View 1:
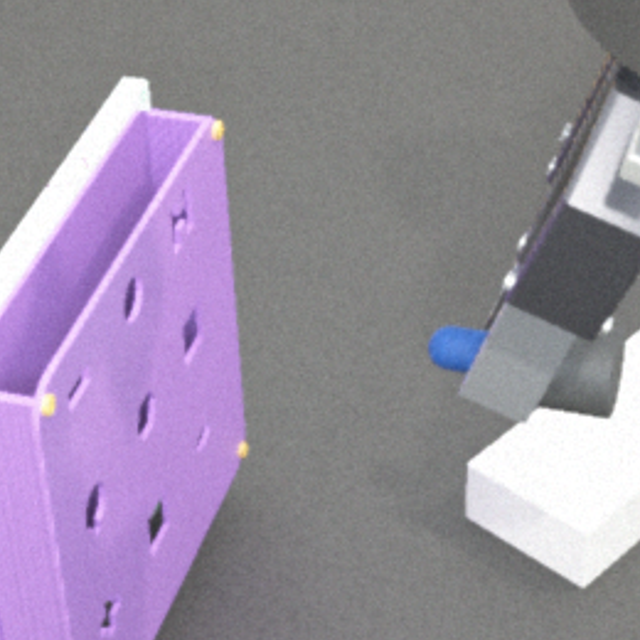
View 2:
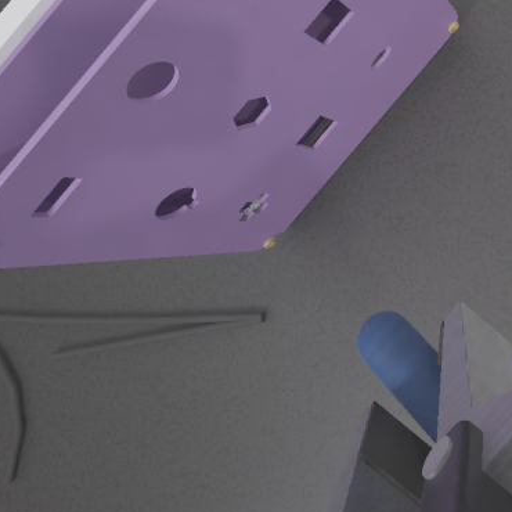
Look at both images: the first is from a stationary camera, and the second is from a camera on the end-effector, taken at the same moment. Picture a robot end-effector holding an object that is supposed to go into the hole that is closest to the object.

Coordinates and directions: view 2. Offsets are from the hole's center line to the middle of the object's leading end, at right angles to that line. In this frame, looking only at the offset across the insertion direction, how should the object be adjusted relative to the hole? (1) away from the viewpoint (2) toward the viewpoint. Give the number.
1

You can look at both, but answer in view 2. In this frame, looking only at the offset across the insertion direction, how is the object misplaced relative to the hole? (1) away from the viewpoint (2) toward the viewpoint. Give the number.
2
